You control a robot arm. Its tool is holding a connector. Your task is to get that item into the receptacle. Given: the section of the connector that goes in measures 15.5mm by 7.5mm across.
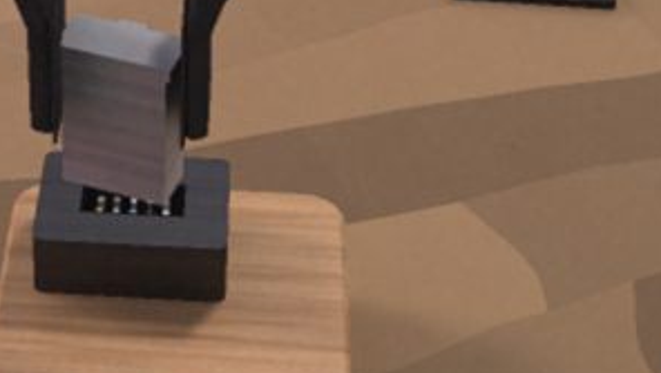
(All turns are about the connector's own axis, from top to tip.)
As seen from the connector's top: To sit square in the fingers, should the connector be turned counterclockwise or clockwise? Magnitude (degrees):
counterclockwise, 18°
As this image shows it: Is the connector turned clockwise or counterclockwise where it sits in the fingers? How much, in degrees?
clockwise, 18°
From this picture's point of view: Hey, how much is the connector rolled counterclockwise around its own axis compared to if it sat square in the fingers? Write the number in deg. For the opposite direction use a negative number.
-18
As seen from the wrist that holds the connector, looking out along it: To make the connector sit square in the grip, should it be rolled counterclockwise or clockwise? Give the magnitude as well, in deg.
counterclockwise, 18°
